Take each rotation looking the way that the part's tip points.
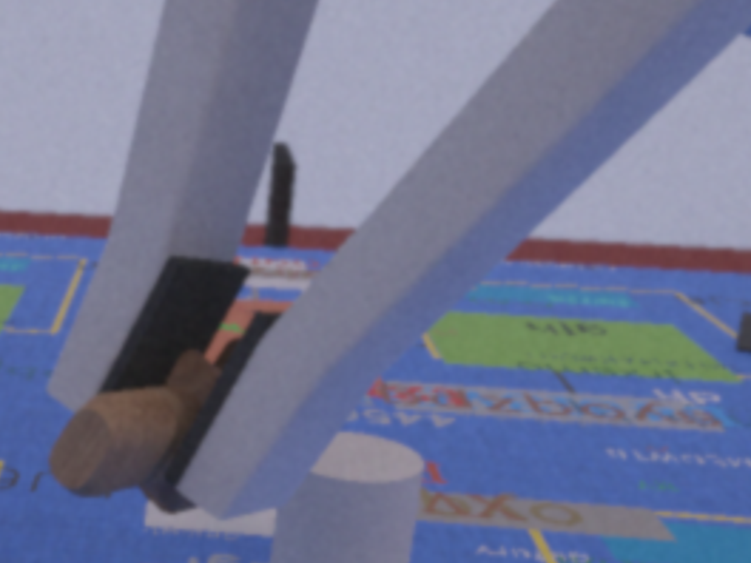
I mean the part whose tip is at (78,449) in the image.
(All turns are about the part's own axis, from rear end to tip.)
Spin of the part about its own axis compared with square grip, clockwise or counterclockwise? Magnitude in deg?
Counterclockwise, 6°
